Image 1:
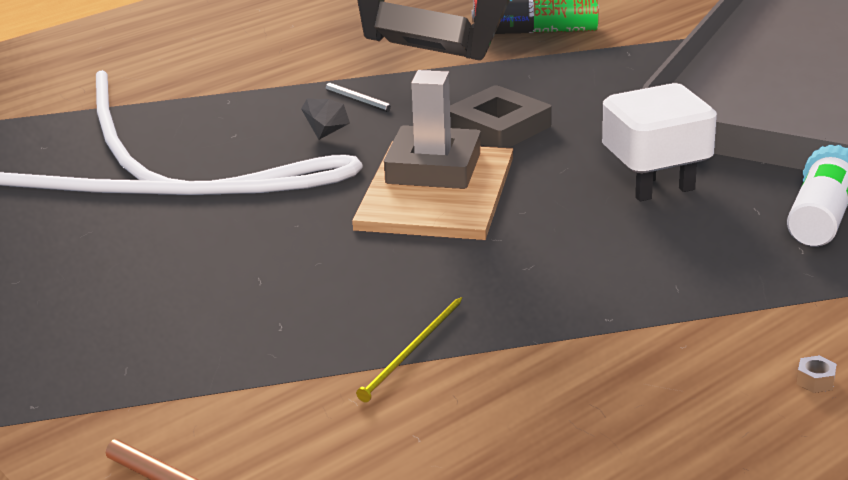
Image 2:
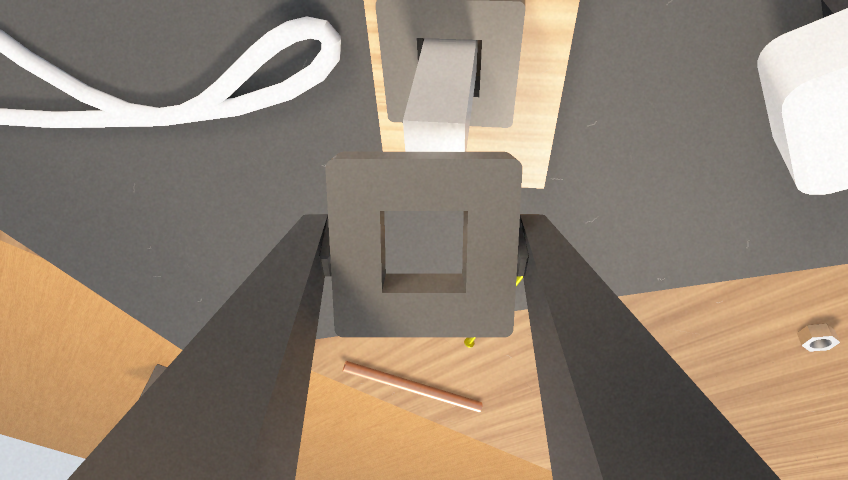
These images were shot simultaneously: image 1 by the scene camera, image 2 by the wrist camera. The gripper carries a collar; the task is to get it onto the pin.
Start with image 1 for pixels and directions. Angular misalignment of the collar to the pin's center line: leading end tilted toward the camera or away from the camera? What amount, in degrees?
toward, 31°
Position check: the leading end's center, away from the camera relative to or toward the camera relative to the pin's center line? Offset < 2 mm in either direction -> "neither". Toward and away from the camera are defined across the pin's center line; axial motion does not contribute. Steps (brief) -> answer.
Image 1: leading end at (424, 43), pin at (430, 77)
Image 2: leading end at (424, 237), pin at (434, 146)
Let g be the gap along the axis, d the offset away from image 1's camera, and s the offset to the right in image 1
s ≈ -2.2 mm
In image 1 it looks 15.0 mm out along the axis: 0.92 g + 0.4 d = 15.0
In image 2 it looks 20.2 mm out along the axis: 0.64 g - 0.71 d - 0.29 s = 20.2
Solving: g = 20.3 mm, d = -9.2 mm
So: toward
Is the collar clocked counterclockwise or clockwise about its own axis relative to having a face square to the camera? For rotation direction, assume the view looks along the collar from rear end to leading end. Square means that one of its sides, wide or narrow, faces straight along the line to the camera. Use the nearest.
clockwise
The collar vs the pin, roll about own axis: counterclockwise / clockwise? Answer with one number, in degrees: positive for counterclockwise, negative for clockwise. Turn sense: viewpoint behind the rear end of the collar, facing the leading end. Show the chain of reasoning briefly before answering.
Across its leading end, its midline runs from (381, 34) to (466, 51)
Matched to the pin, that would run from (381, 34) to (466, 51)
So it's rolled about 0°
So: 0
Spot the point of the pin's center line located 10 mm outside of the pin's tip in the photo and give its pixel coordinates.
(429, 56)
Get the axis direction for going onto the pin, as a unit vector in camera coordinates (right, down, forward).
[0.03, 0.87, 0.49]
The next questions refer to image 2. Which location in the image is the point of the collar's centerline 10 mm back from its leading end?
(424, 250)
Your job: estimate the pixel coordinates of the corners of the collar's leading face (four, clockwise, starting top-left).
(334, 151), (513, 151), (505, 314), (342, 314)
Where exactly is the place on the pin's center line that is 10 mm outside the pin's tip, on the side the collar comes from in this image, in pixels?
(429, 175)
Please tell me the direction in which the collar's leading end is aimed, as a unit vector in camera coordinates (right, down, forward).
[0.00, -0.29, 0.96]
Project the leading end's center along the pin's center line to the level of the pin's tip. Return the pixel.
(434, 176)
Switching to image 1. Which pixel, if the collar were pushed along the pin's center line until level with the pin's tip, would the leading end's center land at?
(425, 85)
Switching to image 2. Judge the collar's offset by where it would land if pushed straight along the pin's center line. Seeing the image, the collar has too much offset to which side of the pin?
The right
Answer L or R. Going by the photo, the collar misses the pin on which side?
R
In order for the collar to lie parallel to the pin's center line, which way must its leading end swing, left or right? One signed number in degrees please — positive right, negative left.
3
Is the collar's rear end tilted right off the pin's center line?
yes
